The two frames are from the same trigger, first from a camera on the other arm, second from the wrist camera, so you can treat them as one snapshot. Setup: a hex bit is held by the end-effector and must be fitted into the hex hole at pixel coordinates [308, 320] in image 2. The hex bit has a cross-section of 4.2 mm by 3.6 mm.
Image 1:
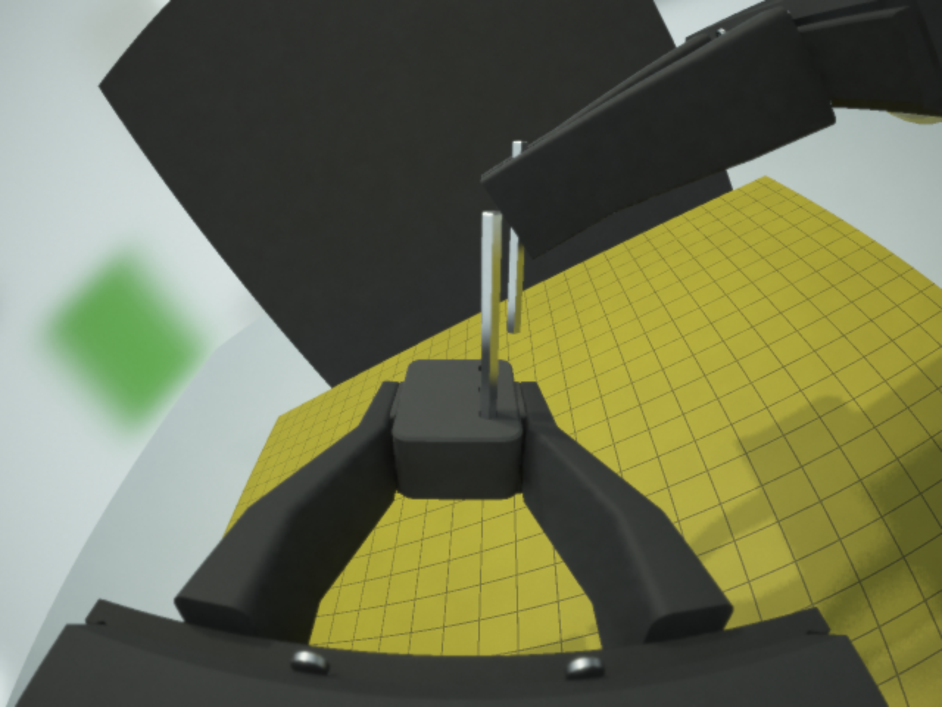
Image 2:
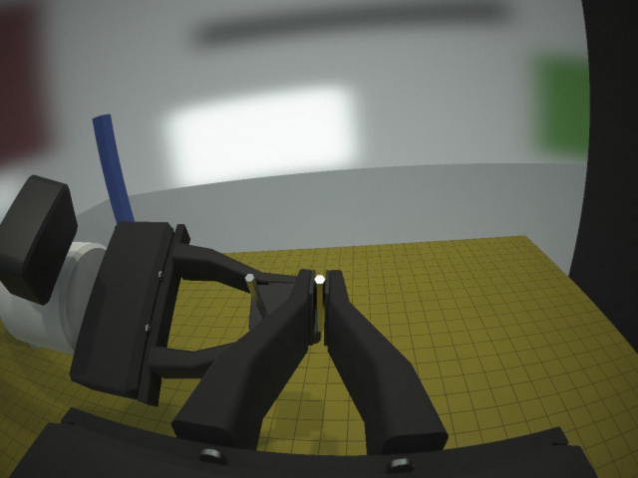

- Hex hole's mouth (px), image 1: (485, 368)
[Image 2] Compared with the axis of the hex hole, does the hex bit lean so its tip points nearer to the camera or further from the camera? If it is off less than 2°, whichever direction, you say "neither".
neither
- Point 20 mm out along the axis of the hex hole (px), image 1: (486, 297)
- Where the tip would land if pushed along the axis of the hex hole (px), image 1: (512, 358)
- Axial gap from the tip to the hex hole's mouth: 8 mm
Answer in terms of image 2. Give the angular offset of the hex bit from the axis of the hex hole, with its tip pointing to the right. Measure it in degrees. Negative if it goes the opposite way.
0
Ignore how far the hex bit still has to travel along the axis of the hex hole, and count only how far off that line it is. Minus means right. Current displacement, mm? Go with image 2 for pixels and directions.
-5 mm
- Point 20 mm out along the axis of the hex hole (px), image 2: (307, 304)
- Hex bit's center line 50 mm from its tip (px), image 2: (319, 280)
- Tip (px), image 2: (320, 328)
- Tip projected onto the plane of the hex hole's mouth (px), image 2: (320, 334)
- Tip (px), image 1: (513, 331)
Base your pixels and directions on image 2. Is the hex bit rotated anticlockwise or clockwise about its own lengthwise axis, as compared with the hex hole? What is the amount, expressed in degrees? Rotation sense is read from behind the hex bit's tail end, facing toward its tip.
Can't tell exactly from this view: somewhere between 17° clockwise and 13° anticlockwise. I'd look again from closer, or from another side.
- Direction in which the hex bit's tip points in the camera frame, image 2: [0.01, 0.58, 0.81]
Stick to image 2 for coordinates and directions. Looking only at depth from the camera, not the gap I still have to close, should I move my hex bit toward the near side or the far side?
Toward the far side.
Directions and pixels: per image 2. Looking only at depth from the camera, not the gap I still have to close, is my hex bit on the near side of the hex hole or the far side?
It's on the near side.
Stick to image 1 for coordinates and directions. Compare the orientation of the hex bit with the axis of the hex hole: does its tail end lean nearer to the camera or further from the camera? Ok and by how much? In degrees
0°
